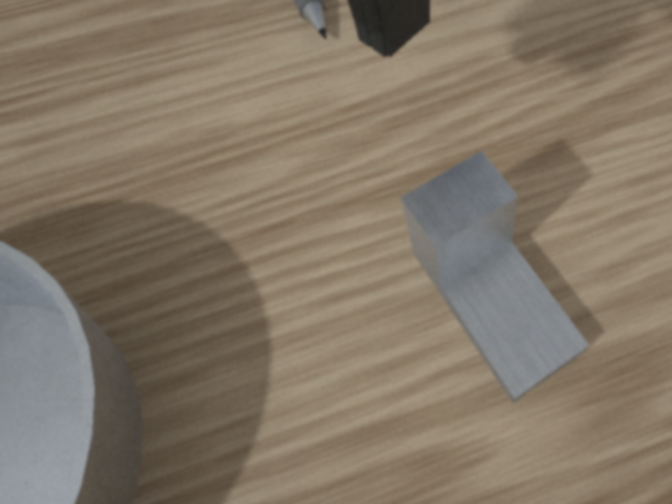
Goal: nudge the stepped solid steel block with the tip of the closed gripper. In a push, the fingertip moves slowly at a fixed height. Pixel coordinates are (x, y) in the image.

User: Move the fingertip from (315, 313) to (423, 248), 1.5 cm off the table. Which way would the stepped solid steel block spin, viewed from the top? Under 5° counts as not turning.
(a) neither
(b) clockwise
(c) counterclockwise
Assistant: b
